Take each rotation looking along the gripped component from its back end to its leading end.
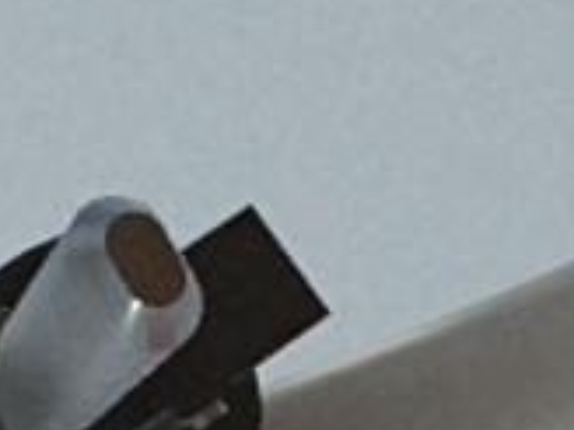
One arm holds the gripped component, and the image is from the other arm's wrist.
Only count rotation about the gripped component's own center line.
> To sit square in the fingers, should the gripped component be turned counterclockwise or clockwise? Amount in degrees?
clockwise, 6 deg
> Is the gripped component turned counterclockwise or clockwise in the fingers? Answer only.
counterclockwise
